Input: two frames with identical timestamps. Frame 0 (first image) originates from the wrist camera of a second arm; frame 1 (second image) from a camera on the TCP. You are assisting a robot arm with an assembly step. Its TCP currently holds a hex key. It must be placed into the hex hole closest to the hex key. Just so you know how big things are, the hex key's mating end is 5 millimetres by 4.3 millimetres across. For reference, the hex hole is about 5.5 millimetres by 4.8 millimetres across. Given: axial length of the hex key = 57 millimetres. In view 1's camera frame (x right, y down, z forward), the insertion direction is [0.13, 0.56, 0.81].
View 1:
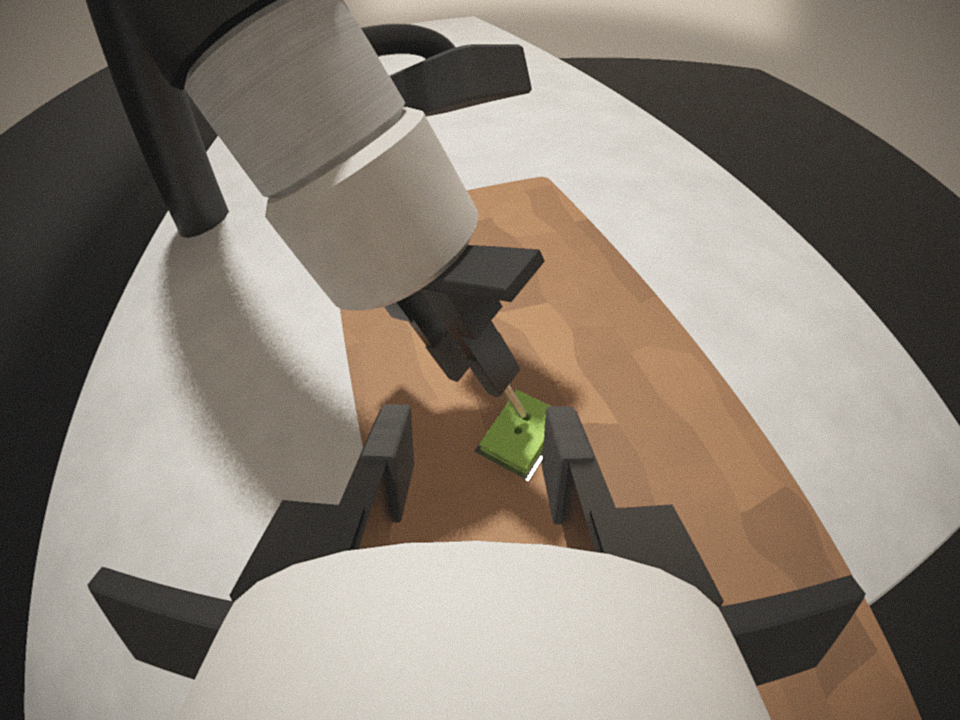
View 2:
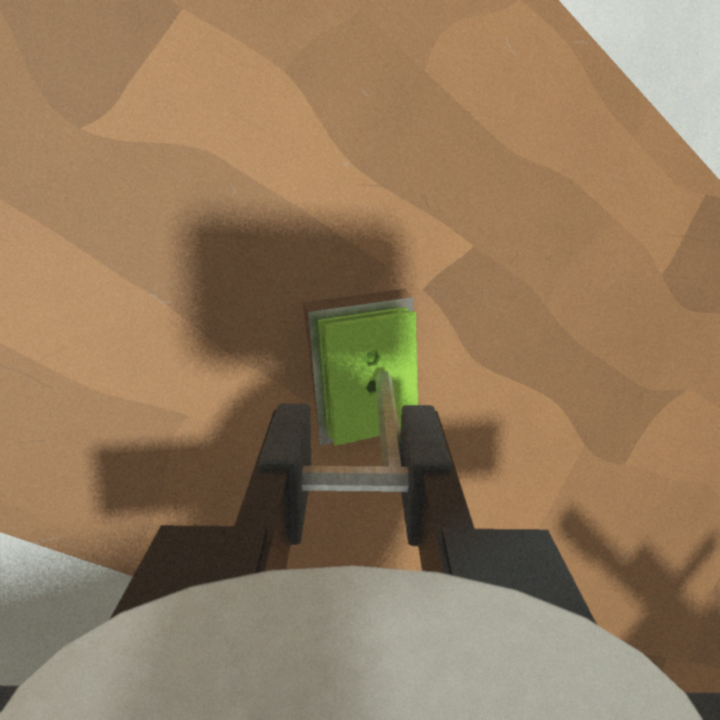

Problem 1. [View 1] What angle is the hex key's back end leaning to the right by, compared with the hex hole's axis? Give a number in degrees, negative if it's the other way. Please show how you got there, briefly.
Tip at [522, 414]
20 mm back along its center line: [508, 393]
If it were straight, that would be at [520, 396]
The difference has a component of 11.5 px to the left
At about 1.92 px/mm, that's 11.5 / 1.92 = 6.0 mm
Its back end leans asin(6.0 / 20) = 17° that way, so its tip points to the right
So: -17

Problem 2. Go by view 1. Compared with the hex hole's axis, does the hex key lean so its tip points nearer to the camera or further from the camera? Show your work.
Tip at [522, 414]
20 mm back along its center line: [508, 393]
If it were straight, that would be at [520, 396]
The difference has a component of 6.2 px further from the camera
At about 1.66 px/mm, that's 6.2 / 1.66 = 3.7 mm
Its back end leans asin(3.7 / 20) = 11° that way, so its tip points nearer to the camera
So: Nearer

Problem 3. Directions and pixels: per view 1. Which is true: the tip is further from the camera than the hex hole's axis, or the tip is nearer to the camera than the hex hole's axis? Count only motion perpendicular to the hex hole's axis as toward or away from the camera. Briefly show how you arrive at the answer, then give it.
View 1: tip at [522, 414], hex hole at [526, 416]
View 2: tip at [383, 377], hex hole at [372, 359]
Let g be the gap along the axis, d the offset away from view 1's camera, and s the offset to the right in view 1
s ≈ -1.9 mm
In view 1 it looks 1.3 mm out along the axis: 0.46 g + 0.89 d + 0.01 s = 1.3
In view 2 it looks 6.0 mm out along the axis: 0.48 g - 0.87 d + 0.15 s = 6.0
Solving: g = 8.1 mm, d = -2.7 mm
So: Nearer

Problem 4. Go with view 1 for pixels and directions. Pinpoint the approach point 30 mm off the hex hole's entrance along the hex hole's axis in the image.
[523, 390]

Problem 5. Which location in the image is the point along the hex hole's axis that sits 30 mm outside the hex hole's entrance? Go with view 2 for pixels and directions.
[415, 392]

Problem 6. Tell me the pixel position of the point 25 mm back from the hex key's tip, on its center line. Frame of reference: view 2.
[387, 414]

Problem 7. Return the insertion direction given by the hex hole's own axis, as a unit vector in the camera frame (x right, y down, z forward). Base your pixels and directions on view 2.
[-0.35, -0.28, 0.89]

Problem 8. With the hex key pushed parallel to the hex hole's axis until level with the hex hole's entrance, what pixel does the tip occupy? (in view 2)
[373, 369]

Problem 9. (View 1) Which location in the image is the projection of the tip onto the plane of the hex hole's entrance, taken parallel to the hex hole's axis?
[523, 421]
